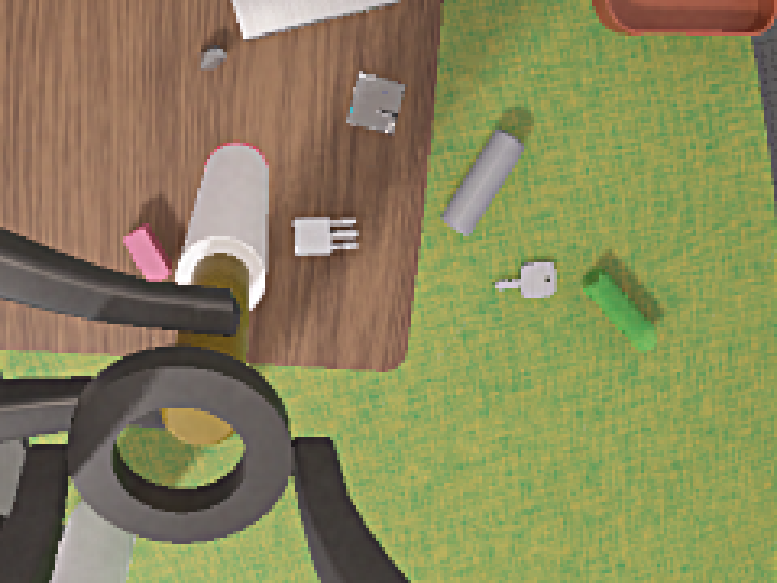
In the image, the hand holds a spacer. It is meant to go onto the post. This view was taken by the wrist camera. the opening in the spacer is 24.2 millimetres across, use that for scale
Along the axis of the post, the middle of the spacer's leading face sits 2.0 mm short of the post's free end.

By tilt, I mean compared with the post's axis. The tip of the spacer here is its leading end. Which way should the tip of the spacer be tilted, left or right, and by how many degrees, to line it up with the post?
Right, 4 degrees
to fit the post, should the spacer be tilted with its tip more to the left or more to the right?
right
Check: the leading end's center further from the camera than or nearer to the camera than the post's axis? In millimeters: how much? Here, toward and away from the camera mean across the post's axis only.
4.3 mm further
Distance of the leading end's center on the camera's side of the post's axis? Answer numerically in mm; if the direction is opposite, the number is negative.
-4.3
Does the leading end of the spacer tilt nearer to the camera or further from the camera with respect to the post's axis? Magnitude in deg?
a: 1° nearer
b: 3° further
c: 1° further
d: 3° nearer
d
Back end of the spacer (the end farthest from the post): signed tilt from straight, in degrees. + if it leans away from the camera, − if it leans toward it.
3°
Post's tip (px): [200, 415]
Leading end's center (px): [180, 438]
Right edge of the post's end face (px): [234, 421]
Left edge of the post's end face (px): [167, 410]
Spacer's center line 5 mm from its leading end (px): [179, 455]
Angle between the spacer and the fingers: 5°
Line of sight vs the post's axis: 33°
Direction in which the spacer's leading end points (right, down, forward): [0.01, -0.58, 0.81]
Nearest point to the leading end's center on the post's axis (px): [200, 421]
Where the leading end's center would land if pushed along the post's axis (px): [181, 432]
